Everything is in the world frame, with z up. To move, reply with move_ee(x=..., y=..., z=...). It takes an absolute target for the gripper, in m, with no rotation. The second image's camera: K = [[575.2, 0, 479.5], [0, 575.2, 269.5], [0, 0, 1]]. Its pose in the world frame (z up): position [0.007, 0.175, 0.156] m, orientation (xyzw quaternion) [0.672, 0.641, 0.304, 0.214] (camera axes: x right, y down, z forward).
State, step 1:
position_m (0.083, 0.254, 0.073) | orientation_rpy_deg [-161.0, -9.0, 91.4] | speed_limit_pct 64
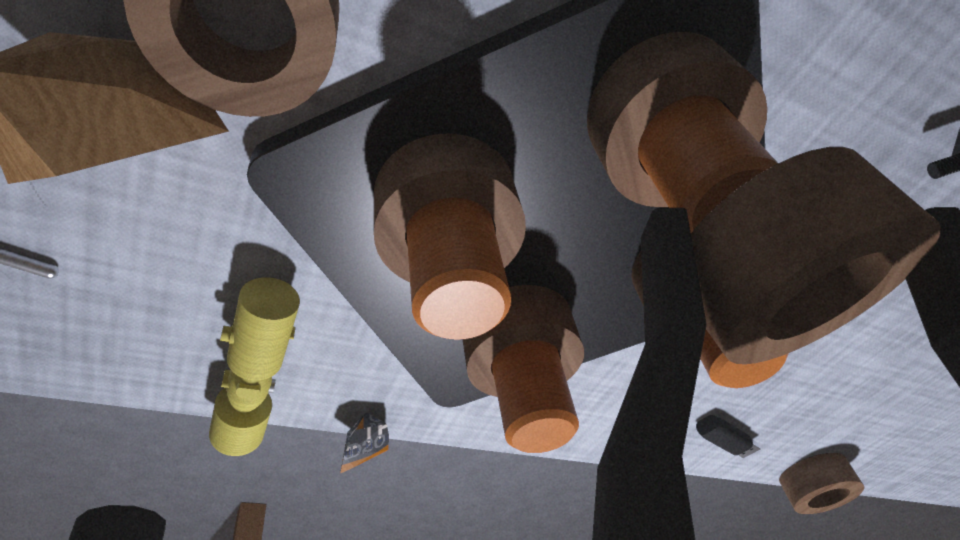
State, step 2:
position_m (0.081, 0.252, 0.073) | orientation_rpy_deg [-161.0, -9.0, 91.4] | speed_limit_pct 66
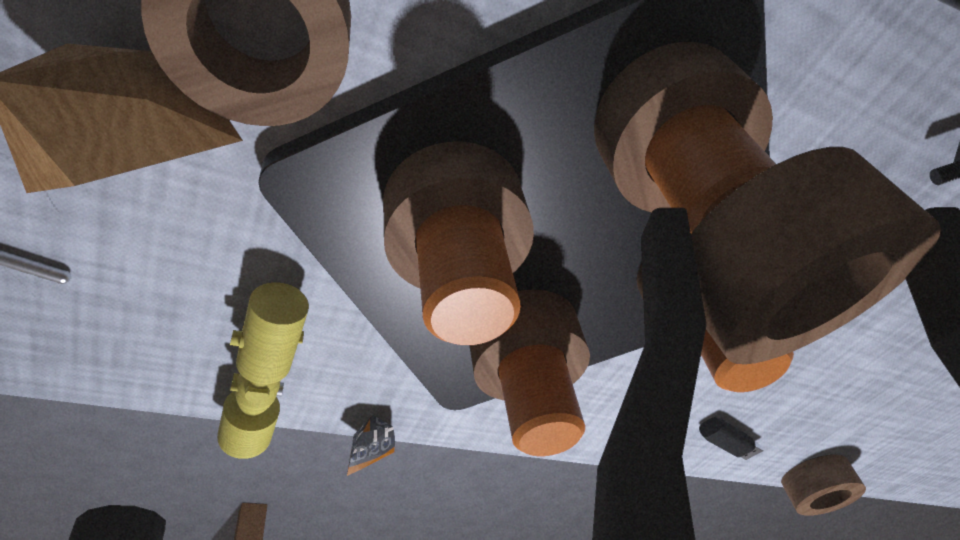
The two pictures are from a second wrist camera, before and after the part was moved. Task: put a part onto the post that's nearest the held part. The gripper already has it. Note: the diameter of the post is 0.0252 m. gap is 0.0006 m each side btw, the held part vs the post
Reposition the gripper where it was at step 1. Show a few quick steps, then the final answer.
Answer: Now at (0.081, 0.252, 0.073)
Move by (0.002, 0.002, 0.000)
x: 0.081 + 0.002 = 0.083
y: 0.252 + 0.002 = 0.254
z: 0.073 + 0.000 = 0.073
=> move_ee(x=0.083, y=0.254, z=0.073)
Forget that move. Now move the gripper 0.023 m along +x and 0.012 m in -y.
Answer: move_ee(x=0.104, y=0.240, z=0.073)
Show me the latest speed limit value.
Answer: 66%
